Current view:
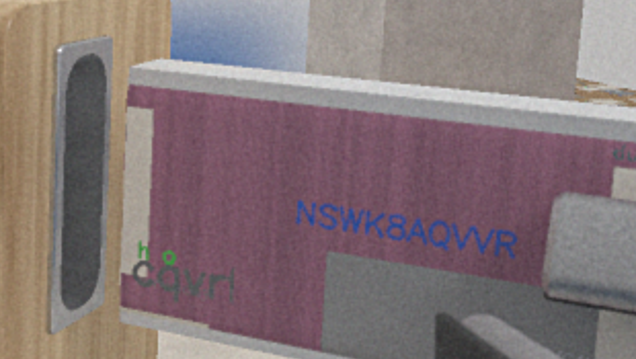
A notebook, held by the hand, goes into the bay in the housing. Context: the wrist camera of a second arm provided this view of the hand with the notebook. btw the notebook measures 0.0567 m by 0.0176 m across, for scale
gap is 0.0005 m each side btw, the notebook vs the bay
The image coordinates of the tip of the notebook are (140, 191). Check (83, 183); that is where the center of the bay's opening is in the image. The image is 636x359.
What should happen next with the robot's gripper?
It's lined up and straight, so push it straight in.
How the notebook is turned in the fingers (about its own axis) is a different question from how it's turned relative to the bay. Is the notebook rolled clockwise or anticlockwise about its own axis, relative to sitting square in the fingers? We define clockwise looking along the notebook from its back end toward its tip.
anticlockwise
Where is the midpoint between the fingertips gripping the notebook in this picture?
(558, 260)
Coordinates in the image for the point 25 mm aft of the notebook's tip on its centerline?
(248, 208)
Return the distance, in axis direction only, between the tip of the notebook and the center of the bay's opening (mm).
13.9
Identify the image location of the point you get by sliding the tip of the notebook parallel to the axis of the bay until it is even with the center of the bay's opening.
(84, 182)
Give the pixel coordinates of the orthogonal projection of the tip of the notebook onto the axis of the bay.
(139, 192)
